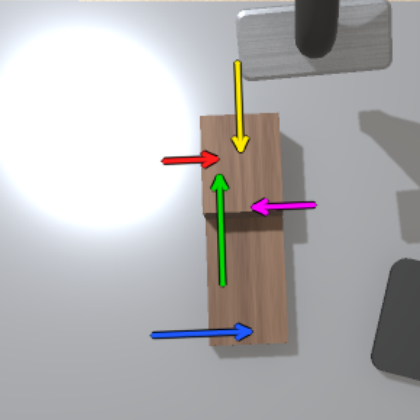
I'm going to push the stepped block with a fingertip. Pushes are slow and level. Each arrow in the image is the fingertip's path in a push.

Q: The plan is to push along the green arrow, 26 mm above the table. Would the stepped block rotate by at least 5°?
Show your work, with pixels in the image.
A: The push goes from [222, 284] to [219, 177].
In the image, it goes mostly up.
The center of mass is at [243, 208].
The push's line passes left of the center of mass.
Pushing up, left of the center of mass, turns it clockwise.
Answer: Yes
